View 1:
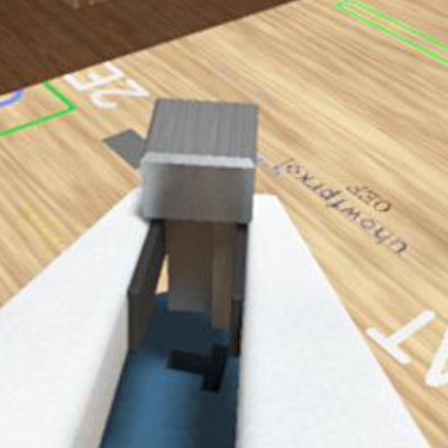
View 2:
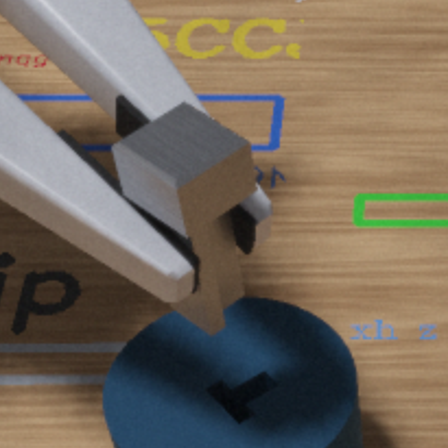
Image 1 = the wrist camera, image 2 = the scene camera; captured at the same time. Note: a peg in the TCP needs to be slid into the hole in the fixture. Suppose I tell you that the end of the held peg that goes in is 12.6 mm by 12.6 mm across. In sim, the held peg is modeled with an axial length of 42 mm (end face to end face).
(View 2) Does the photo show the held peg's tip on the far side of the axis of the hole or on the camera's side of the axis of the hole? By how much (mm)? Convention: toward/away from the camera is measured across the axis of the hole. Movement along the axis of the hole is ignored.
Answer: 2.4 mm to the far side
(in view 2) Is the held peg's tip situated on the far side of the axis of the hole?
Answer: yes
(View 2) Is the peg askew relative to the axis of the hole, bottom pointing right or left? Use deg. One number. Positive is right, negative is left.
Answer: 0.0
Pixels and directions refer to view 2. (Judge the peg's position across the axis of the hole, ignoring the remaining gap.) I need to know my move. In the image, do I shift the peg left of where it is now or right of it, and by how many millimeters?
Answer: Right of it, 3.2 mm
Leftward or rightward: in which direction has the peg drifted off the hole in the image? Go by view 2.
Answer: Leftward
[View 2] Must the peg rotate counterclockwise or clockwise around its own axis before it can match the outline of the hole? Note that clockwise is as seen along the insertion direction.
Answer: clockwise
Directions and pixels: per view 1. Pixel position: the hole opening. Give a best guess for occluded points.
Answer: (196, 364)
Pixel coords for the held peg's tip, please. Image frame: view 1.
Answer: (201, 302)
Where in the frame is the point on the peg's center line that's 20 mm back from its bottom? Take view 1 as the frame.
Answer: (202, 227)
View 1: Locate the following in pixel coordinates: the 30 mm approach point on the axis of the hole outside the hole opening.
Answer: (196, 271)
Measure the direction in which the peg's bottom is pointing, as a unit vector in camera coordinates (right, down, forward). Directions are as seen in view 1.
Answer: [-0.05, 0.75, 0.66]
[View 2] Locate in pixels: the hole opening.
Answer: (246, 392)
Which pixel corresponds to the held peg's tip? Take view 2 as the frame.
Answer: (213, 305)
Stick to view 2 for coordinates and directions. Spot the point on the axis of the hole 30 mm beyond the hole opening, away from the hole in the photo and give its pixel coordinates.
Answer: (228, 294)
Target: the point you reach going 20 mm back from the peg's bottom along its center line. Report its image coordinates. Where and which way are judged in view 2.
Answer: (198, 231)
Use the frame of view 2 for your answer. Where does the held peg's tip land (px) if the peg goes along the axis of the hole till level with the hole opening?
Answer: (230, 386)
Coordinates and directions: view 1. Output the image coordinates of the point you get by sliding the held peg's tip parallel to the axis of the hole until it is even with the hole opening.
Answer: (201, 378)
